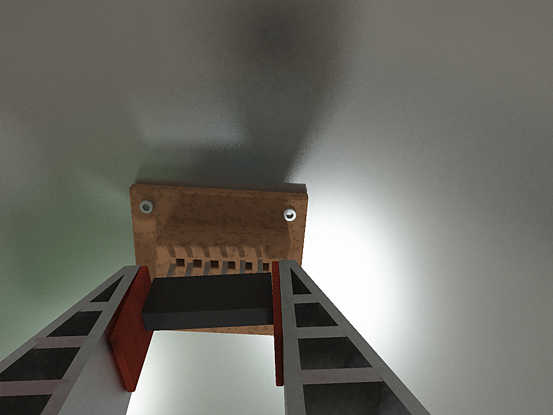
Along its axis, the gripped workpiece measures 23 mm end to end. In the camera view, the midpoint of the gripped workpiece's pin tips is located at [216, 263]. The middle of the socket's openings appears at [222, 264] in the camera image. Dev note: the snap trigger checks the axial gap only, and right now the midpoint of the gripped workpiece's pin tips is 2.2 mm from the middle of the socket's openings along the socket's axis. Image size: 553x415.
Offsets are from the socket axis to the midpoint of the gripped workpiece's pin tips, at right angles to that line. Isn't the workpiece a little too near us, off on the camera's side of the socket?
Yes
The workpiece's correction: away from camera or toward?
Away from the camera.
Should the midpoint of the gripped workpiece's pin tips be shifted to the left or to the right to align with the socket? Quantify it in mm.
Right, 1.7 mm
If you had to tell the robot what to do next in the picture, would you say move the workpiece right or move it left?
I'd say move it right.
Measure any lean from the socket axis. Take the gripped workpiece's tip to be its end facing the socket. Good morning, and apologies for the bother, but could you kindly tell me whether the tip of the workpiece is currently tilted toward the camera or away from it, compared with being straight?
Toward
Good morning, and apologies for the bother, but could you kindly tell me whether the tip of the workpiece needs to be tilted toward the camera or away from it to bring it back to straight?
Away
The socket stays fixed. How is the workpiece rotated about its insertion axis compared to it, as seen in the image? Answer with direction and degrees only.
counterclockwise 5 degrees
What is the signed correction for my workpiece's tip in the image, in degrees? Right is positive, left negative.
4°
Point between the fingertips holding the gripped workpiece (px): [213, 288]
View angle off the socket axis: 32 deg
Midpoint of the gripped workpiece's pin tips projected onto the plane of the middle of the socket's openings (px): [217, 259]
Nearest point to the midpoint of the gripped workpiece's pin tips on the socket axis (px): [221, 268]
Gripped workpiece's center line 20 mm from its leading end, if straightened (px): [205, 306]
